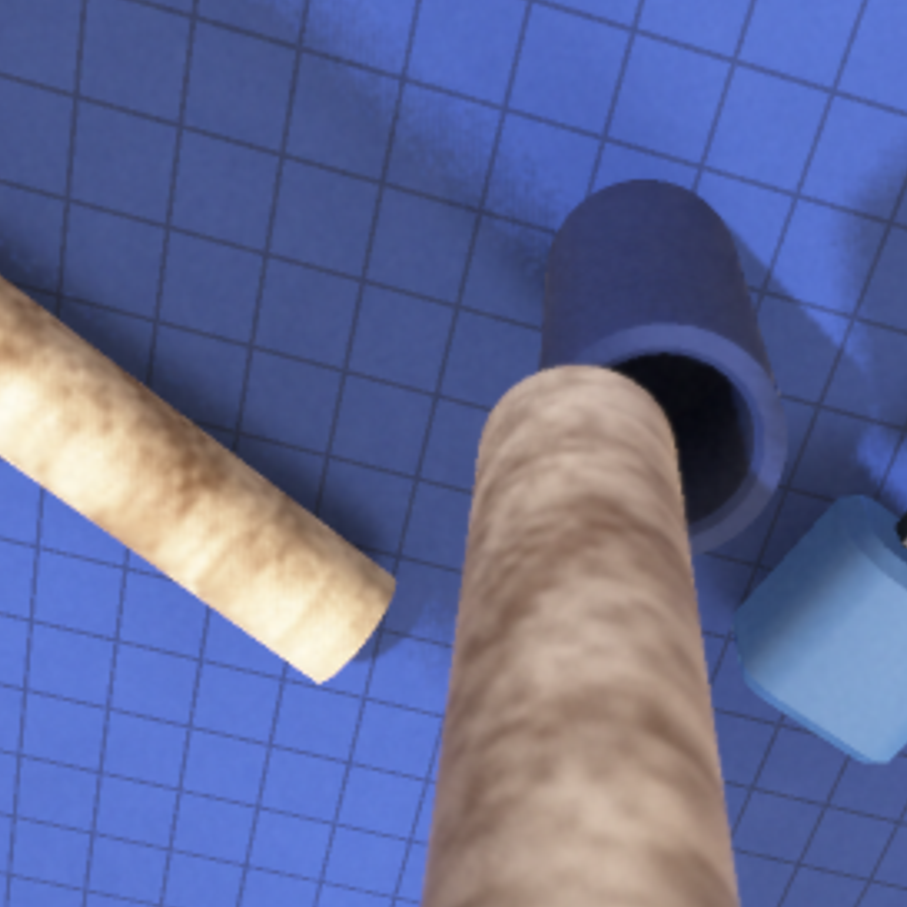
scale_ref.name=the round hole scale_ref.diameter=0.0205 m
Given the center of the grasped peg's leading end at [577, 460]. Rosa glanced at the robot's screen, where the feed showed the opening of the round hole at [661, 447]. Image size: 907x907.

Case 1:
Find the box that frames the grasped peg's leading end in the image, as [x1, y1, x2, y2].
[478, 365, 674, 549]
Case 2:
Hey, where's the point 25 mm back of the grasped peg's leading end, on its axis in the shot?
[577, 575]
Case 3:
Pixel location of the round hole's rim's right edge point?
[755, 441]
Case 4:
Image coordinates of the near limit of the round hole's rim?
[657, 356]
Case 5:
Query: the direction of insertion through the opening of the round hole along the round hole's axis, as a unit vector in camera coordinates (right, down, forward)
[0.00, -0.57, 0.82]
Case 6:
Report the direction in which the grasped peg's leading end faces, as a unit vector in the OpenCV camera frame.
[0.00, -0.57, 0.82]
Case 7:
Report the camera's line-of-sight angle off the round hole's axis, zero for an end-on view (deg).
23
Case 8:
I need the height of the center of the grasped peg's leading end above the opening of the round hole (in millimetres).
9
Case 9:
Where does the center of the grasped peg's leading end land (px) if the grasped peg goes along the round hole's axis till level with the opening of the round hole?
[577, 424]
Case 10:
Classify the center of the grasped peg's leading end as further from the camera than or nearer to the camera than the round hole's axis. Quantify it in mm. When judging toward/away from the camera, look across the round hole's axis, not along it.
3 mm nearer
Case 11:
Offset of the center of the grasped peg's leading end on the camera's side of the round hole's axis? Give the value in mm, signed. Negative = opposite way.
3
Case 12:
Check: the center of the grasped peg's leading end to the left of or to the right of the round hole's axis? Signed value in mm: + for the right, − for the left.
-9
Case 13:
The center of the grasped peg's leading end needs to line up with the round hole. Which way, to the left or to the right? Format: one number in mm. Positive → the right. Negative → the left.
9
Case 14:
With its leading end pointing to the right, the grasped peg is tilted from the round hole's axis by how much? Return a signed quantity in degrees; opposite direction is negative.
0
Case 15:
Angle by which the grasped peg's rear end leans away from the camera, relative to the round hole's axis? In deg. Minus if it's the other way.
0
